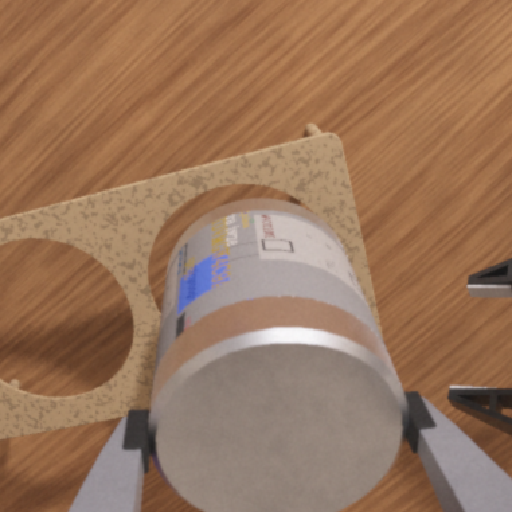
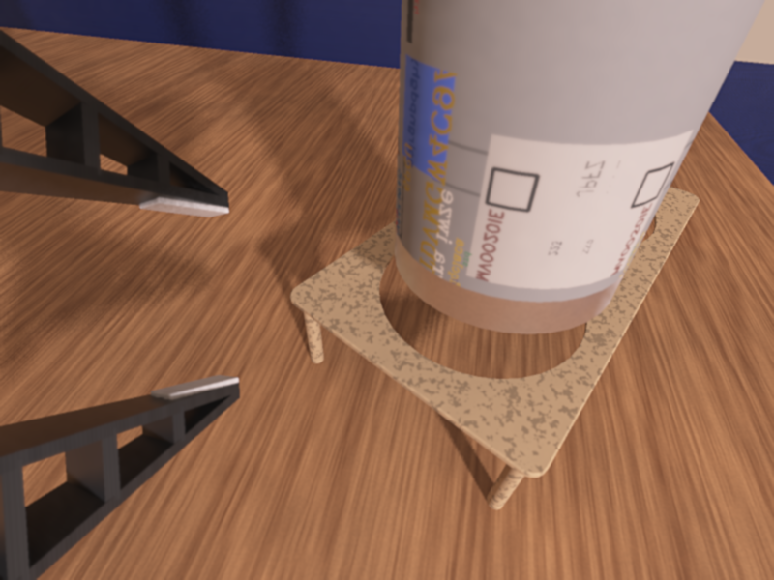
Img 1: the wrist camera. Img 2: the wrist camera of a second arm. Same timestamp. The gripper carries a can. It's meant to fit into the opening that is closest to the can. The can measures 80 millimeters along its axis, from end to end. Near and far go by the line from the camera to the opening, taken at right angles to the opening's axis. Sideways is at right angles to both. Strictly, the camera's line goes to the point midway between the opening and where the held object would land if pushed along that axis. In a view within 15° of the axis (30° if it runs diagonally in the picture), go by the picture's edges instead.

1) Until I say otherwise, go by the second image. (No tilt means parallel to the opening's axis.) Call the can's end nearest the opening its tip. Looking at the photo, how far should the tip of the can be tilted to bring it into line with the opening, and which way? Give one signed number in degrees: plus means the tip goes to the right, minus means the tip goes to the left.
-3°

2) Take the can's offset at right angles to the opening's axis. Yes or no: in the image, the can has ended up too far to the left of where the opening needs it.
No

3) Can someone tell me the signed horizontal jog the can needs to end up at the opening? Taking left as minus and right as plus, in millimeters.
-2.7 mm

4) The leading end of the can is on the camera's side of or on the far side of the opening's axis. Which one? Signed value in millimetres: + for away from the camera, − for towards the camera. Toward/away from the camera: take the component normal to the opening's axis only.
-6.4

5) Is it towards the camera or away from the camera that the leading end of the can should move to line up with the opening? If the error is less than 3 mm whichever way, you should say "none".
away

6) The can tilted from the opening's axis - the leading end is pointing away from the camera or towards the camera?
towards

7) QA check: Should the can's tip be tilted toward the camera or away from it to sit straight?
The tip should be tilted 3° away from the camera.
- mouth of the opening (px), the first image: x=242, y=275
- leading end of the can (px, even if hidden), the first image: x=258, y=281
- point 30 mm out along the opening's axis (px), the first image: x=248, y=313
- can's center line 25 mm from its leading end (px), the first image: x=263, y=321
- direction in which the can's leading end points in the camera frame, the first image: [-0.06, -0.31, 0.95]
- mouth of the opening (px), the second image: x=480, y=291
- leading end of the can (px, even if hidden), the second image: x=499, y=261
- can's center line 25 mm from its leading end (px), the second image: x=519, y=179
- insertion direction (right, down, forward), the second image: [-0.03, 0.71, 0.71]
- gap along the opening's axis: 19.2 mm
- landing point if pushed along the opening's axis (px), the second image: x=485, y=307
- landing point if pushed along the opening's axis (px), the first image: x=253, y=259

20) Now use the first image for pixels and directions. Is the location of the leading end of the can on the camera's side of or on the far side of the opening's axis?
camera's side
